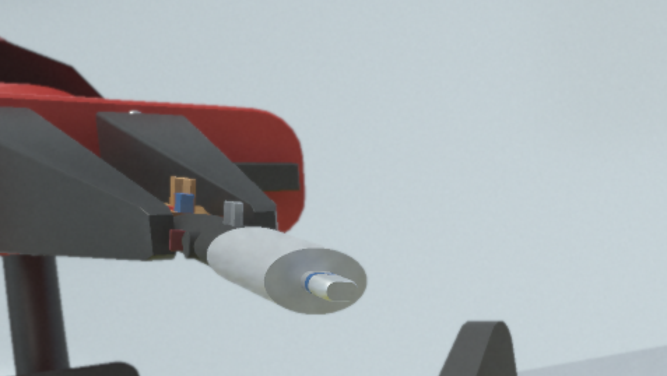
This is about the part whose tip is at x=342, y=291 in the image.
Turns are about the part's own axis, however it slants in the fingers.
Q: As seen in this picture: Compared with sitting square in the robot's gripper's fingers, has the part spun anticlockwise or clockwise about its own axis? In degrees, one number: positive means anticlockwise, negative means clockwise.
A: -7.0
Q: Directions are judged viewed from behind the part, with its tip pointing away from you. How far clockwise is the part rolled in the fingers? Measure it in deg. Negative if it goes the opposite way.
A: -7.0
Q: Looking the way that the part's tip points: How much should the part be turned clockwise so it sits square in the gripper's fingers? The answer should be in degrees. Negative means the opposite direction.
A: 7.0
